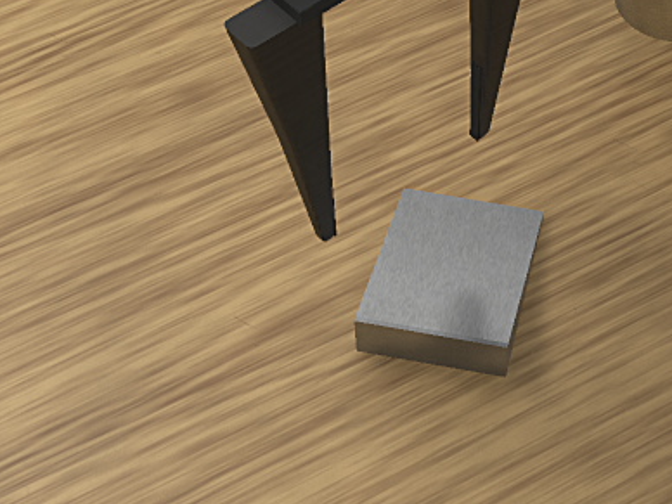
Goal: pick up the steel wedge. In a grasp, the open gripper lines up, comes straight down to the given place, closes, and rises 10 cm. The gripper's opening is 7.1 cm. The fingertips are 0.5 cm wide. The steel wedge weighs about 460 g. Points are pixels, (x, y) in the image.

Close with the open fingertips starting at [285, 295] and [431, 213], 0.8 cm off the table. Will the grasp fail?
Yes
